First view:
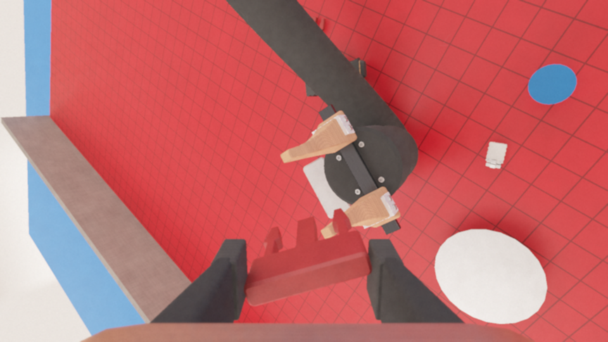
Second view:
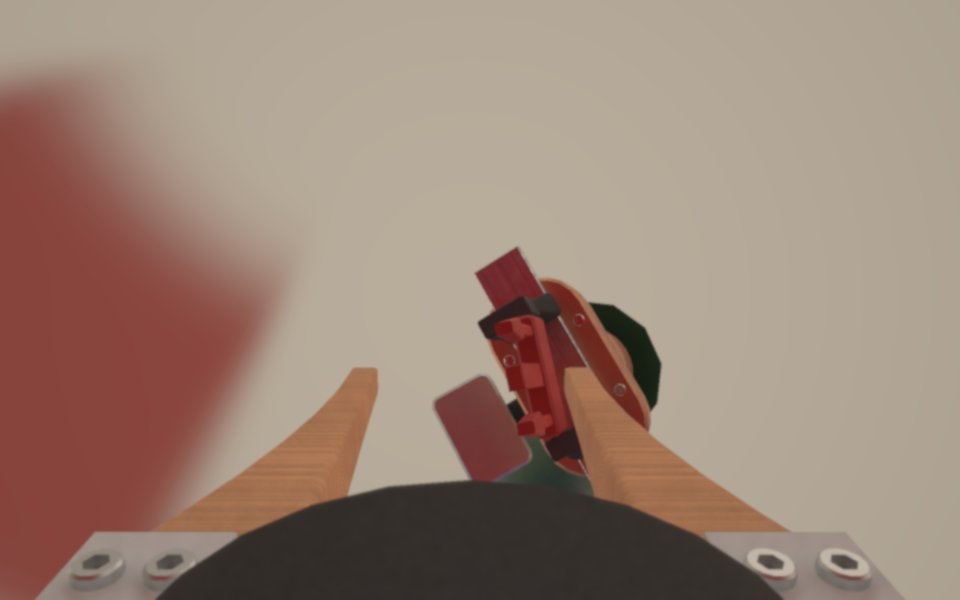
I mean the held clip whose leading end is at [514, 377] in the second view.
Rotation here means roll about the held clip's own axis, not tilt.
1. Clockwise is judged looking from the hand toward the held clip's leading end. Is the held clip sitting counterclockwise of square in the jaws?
Yes
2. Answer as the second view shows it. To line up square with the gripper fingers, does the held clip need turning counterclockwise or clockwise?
Counterclockwise
